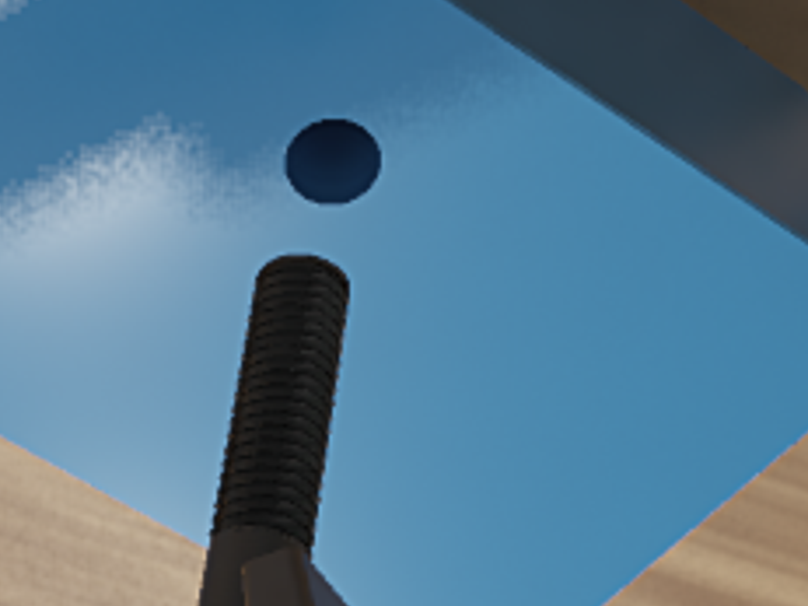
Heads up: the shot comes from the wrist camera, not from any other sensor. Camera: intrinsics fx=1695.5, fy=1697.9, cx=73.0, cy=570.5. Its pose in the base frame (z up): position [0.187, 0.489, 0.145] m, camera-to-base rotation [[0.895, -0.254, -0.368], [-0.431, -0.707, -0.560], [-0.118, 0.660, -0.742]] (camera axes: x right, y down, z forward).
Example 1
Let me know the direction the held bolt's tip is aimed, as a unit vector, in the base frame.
[0.21, 0.26, -0.94]
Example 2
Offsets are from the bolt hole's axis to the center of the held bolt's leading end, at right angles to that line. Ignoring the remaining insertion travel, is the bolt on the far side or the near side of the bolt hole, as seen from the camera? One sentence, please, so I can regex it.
It is on the near side.
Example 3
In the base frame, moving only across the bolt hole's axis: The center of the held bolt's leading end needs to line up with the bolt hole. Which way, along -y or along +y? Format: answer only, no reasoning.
-y
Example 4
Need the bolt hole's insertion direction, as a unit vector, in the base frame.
[0.00, 0.00, -1.00]
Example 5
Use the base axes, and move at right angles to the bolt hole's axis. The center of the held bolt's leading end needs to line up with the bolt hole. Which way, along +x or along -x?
+x
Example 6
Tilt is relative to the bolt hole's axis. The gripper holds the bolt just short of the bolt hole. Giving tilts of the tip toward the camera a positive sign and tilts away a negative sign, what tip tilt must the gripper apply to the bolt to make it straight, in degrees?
-19°
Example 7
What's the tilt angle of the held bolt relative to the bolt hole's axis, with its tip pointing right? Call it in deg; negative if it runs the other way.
+6
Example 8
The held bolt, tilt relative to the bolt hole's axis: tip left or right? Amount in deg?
Right, 6°
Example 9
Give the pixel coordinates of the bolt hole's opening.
[332, 162]
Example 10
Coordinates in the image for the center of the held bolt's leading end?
[303, 282]
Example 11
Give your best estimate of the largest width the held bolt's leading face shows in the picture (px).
93 px
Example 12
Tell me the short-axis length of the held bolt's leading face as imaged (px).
60 px
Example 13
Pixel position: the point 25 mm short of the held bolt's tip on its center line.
[261, 541]
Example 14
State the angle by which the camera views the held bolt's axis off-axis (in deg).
51°
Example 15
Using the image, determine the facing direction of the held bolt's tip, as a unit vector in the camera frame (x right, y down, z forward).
[0.19, -0.86, 0.48]
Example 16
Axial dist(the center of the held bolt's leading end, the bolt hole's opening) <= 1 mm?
No
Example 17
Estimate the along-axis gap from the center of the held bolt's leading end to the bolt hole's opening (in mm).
26.0 mm
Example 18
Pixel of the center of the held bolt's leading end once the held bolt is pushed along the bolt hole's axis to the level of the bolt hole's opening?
[308, 133]
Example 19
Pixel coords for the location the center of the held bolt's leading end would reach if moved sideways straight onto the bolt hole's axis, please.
[331, 313]
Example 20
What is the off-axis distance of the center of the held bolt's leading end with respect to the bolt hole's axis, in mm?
3.8 mm
